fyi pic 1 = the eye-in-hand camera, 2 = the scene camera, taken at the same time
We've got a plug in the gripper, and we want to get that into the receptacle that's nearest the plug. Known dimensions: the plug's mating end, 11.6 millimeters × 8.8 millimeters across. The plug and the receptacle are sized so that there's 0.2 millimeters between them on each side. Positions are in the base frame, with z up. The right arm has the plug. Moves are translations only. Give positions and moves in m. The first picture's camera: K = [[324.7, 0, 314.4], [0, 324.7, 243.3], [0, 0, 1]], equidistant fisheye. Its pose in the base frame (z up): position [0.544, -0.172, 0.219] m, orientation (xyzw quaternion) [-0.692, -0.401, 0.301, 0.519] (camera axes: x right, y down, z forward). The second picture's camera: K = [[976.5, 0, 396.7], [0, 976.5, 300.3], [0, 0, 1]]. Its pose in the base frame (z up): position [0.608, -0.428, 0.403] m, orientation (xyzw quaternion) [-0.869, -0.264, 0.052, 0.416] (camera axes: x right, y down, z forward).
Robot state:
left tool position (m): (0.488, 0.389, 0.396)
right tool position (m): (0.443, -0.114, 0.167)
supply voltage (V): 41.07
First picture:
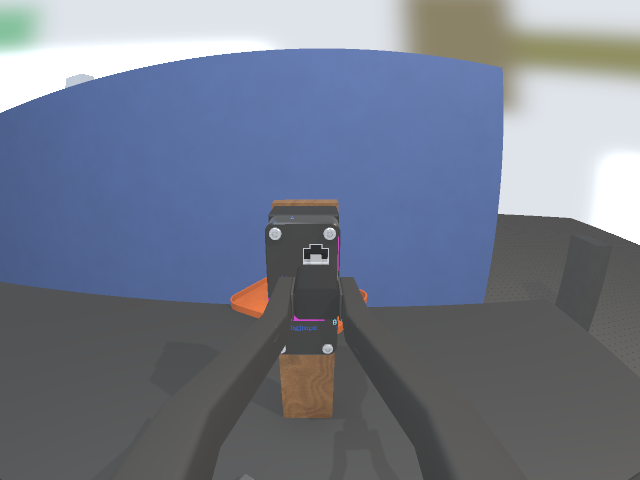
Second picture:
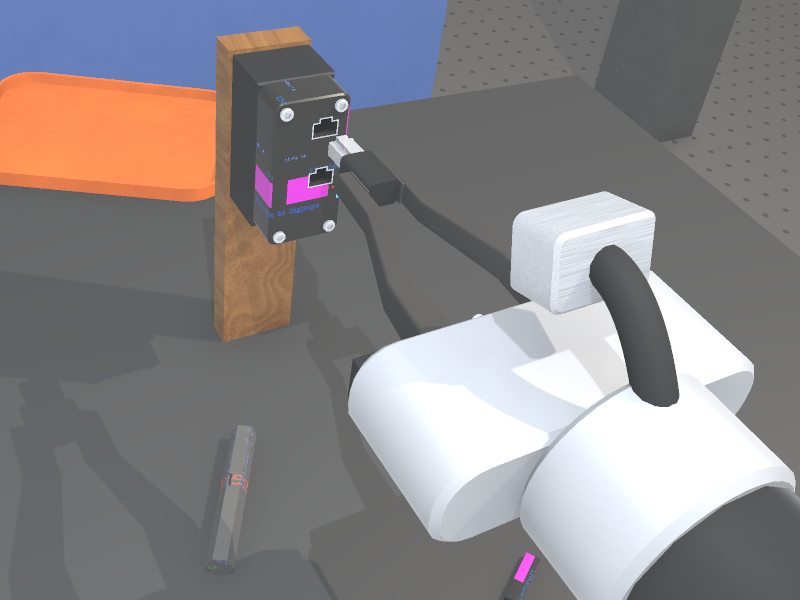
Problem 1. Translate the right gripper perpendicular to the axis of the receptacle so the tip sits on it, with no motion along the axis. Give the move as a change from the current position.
(0.000, 0.000, 0.000)
